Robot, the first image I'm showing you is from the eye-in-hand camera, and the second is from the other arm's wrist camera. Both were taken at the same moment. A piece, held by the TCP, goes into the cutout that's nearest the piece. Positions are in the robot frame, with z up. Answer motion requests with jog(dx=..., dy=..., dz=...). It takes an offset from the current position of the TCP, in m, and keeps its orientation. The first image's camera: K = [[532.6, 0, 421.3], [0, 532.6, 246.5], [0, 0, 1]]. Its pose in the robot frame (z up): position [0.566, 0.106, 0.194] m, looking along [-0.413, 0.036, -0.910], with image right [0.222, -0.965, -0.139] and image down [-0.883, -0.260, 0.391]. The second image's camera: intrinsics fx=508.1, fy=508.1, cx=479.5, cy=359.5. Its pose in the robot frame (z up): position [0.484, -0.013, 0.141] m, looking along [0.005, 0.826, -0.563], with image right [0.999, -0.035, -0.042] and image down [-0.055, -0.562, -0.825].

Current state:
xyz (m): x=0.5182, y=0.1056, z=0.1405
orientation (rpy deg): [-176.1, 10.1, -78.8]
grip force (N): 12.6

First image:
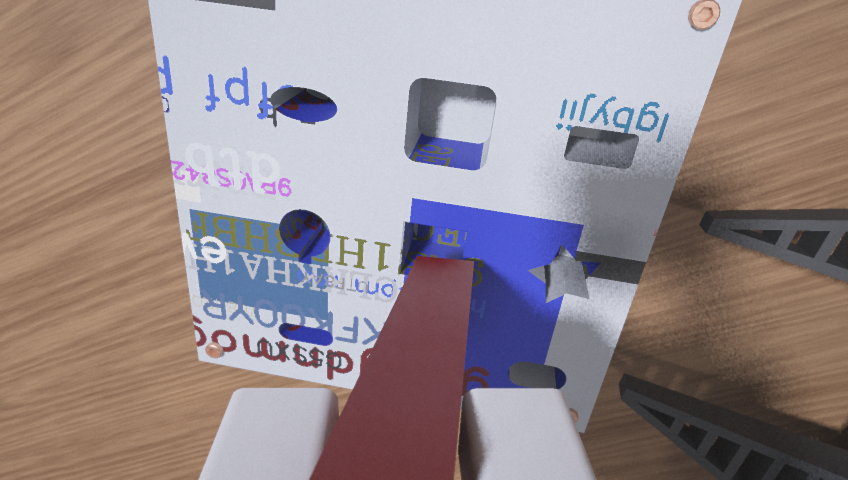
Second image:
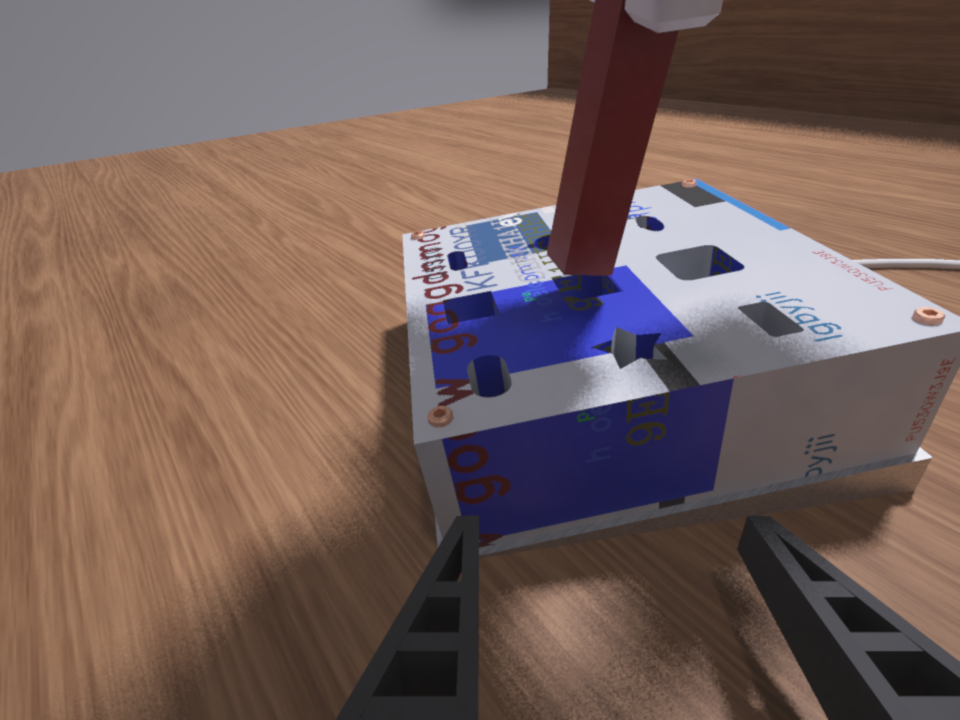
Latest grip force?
12.6 N
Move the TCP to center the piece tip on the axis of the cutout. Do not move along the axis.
jog(dx=0.0023, dy=0.0042, dz=0.0003)
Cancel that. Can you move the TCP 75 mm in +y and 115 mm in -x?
jog(dx=-0.1150, dy=0.0750, dz=0.0000)
